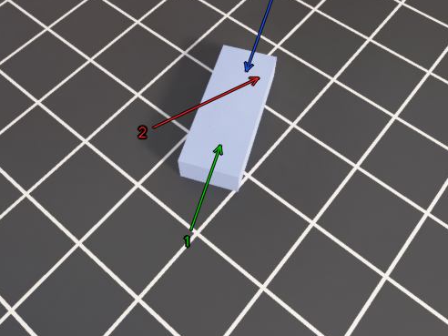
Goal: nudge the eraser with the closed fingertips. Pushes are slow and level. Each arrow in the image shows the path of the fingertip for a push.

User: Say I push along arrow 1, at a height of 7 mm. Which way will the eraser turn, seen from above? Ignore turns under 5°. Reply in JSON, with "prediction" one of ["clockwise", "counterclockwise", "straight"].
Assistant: {"prediction": "straight"}
